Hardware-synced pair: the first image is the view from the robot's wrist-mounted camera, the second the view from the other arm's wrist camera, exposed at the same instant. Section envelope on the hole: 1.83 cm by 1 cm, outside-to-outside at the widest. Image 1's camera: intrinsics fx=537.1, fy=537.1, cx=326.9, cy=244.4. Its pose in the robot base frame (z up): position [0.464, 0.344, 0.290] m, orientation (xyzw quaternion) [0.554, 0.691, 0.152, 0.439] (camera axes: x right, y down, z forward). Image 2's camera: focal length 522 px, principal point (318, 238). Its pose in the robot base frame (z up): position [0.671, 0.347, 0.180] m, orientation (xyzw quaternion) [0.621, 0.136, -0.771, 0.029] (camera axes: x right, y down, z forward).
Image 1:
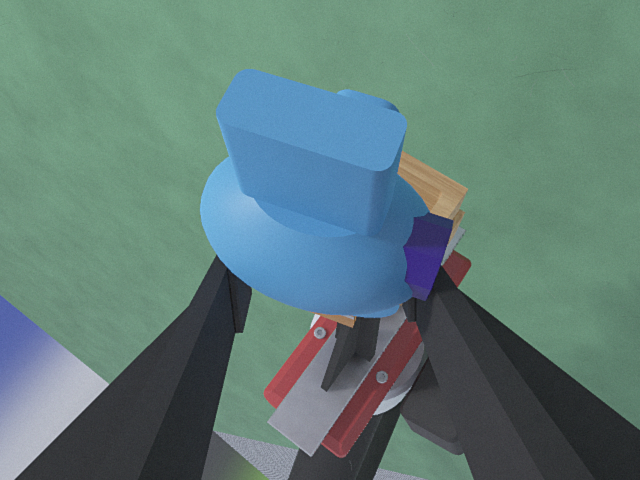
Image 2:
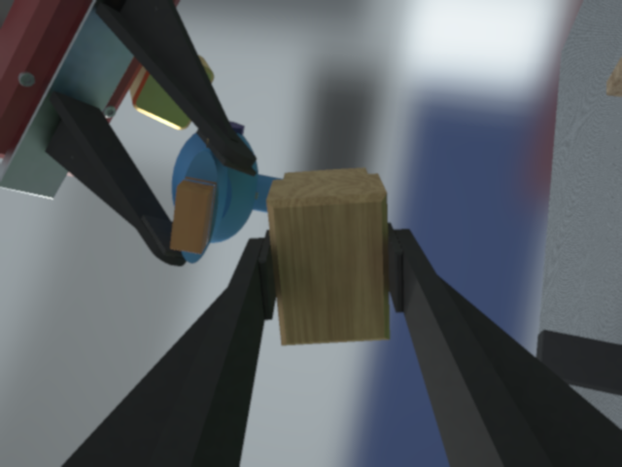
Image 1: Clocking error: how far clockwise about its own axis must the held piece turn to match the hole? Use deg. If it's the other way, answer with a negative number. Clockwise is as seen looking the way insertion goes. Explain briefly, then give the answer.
Across its tip, its midline runs from (289, 286) to (357, 310)
Matched to the hole, that would run from (294, 278) to (352, 319)
So it's rolled about 15° counterclockwise
=> 15
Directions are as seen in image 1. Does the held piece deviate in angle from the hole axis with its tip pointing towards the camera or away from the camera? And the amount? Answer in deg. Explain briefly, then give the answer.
If it were straight, the held piece would be seen about 18° from end-on
It's seen about 18° from end-on
Its rear end leans 18 - 18 = 0°
=> 0°
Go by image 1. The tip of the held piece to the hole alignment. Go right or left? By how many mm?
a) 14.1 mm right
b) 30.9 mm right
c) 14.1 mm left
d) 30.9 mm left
a
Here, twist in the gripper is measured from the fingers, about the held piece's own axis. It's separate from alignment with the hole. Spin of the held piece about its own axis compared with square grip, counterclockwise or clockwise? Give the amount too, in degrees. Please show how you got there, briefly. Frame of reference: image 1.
Across its tip, its midline runs from (289, 286) to (357, 310)
Square in the fingers, that would run from (286, 300) to (359, 296)
So it's rolled about 25° clockwise
=> 25° clockwise
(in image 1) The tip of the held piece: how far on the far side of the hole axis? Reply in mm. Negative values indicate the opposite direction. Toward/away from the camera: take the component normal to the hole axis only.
-30.3
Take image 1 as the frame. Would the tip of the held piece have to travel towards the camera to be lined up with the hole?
No
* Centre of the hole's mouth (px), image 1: (399, 187)
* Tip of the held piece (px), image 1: (322, 298)
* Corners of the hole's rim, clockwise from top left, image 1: (378, 154), (443, 192), (421, 223), (355, 183)
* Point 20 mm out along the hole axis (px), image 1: (410, 137)
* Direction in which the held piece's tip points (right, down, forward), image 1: [0.01, 0.41, 0.91]
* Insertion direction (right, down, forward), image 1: [0.01, 0.41, 0.91]
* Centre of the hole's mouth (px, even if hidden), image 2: (328, 225)
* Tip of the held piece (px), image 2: (188, 222)
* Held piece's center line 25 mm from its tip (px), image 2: (208, 194)
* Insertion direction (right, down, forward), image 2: [0.00, 0.35, -0.94]
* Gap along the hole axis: 2.9 mm
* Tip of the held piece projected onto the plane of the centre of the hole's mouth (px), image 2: (185, 225)
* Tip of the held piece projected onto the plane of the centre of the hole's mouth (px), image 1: (323, 302)
